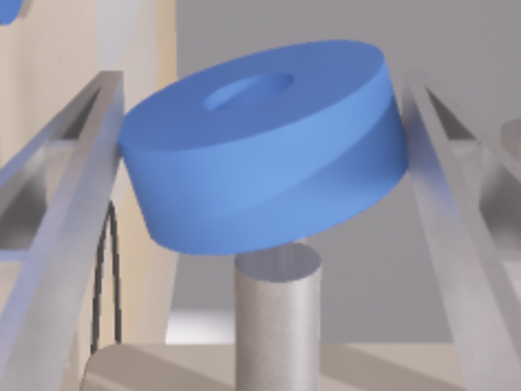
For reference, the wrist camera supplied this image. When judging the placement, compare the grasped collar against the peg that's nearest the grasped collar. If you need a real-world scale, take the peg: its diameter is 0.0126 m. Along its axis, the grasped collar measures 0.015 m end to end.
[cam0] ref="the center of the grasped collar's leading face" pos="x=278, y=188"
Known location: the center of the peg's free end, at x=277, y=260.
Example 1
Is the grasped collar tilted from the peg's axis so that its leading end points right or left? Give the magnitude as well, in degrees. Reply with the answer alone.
16 degrees right
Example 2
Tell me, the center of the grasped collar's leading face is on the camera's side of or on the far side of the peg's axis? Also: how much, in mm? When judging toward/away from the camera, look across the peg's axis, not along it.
0.0 mm
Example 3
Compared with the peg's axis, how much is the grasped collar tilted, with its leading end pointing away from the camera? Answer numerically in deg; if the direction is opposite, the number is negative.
-4
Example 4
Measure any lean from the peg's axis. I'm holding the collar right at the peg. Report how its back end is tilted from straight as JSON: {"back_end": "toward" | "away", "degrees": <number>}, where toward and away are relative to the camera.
{"back_end": "away", "degrees": 4}
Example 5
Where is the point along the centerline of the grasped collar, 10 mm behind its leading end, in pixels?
x=258, y=124
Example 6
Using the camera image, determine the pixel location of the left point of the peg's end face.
x=234, y=260
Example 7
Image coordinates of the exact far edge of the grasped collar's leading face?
x=280, y=141
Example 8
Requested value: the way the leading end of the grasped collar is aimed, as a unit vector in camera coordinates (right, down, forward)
[0.28, 0.92, 0.27]
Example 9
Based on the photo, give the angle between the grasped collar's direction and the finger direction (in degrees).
93
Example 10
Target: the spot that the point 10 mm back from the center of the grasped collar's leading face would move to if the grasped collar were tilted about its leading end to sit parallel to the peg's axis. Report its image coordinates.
x=278, y=123
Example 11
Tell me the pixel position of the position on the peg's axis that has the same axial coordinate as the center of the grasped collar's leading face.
x=277, y=188
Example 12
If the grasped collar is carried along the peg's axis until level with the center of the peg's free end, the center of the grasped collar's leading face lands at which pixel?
x=277, y=260
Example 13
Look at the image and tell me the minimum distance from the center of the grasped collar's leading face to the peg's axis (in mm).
0.0
